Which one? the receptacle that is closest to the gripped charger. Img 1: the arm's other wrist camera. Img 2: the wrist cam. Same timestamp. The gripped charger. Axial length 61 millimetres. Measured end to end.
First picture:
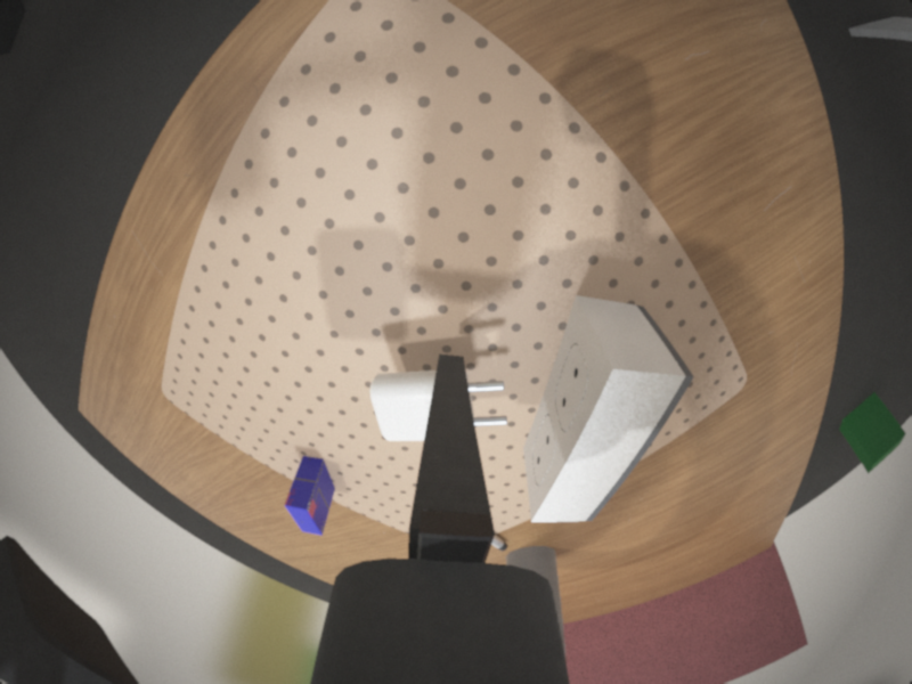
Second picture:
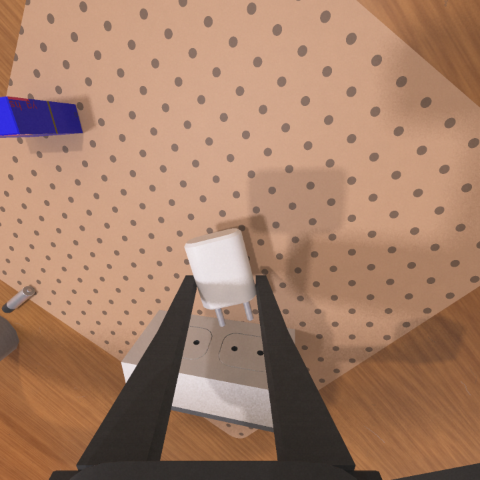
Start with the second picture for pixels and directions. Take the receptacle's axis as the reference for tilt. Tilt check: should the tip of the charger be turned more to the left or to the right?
left
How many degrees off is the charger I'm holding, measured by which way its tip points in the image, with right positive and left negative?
15°
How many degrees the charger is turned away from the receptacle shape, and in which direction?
12° counterclockwise
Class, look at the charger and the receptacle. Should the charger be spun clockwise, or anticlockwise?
clockwise
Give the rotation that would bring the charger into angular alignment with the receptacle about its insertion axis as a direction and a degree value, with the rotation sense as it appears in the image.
clockwise 12 deg
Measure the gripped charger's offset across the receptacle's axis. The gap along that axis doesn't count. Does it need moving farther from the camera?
Yes.
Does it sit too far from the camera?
No.
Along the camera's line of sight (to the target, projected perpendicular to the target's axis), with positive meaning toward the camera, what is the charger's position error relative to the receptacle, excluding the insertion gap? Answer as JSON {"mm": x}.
{"mm": 5.6}
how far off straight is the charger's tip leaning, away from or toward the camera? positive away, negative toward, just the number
-7°
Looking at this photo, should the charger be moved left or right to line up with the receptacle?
It should be moved right.
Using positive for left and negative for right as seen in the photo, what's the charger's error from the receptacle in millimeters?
+7.7 mm
